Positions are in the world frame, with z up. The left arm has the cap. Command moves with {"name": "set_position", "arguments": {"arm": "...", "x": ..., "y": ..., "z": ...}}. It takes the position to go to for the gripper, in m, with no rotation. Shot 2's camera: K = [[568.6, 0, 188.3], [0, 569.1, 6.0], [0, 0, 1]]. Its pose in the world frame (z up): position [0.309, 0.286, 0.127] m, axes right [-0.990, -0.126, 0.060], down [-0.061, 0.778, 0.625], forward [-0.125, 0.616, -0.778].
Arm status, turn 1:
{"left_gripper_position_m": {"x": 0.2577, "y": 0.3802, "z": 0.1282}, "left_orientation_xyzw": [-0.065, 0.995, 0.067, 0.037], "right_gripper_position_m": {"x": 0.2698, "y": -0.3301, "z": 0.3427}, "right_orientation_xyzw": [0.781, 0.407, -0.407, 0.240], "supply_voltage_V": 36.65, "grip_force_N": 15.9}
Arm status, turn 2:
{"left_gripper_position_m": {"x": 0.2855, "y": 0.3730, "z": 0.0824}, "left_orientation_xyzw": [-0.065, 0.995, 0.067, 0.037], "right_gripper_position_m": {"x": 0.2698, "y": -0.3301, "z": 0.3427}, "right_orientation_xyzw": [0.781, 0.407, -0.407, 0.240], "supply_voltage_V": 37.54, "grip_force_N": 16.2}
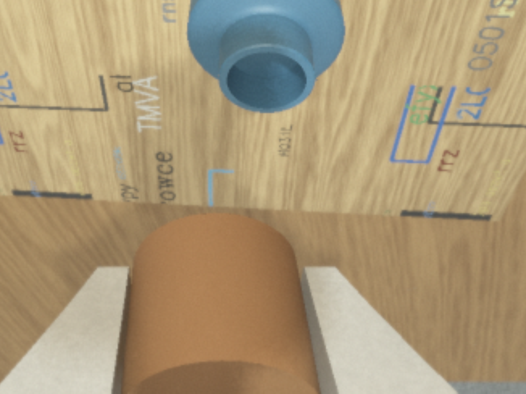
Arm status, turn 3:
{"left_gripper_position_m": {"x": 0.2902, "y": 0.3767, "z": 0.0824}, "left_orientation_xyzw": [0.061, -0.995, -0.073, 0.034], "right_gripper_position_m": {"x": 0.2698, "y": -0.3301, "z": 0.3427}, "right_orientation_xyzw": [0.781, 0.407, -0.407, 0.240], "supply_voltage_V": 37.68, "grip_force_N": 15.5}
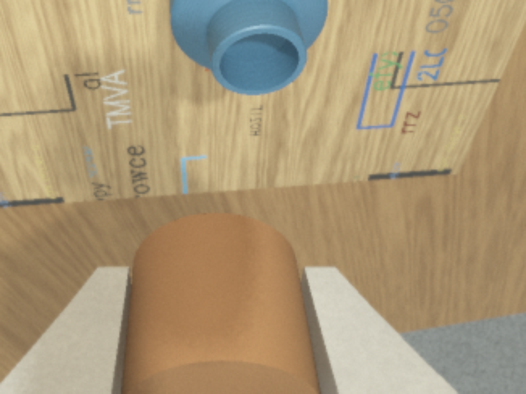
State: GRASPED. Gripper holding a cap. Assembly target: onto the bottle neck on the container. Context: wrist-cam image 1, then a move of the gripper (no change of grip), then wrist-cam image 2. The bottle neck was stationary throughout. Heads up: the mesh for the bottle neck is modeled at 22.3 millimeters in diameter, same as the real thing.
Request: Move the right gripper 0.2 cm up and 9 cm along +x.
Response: {"name": "set_position", "arguments": {"arm": "right", "x": 0.3598, "y": -0.3301, "z": 0.3447}}

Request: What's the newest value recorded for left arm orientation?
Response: [0.061, -0.995, -0.073, 0.034]

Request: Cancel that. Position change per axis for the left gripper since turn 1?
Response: {"x": 0.0325, "y": -0.0035, "z": -0.0458}

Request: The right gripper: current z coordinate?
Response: 0.3427 m
